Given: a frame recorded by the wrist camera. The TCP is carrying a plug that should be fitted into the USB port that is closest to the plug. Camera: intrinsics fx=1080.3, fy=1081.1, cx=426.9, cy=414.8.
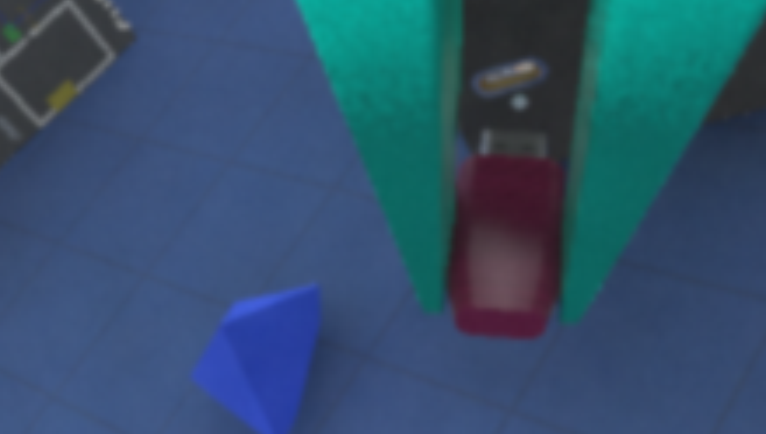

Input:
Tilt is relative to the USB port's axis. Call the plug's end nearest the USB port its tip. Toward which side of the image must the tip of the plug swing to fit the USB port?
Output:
Left

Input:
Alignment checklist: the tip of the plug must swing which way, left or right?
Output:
left

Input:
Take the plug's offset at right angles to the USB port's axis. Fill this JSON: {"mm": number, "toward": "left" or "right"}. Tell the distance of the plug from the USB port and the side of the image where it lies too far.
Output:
{"mm": 0.8, "toward": "right"}

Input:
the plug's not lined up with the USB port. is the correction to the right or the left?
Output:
to the left

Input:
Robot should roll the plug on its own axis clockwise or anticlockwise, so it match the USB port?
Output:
anticlockwise

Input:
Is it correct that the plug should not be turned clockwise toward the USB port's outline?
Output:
Yes

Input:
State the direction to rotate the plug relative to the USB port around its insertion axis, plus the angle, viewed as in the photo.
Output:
counterclockwise, 22°

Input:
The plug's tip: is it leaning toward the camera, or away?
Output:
away

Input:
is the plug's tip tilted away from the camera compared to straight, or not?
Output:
yes
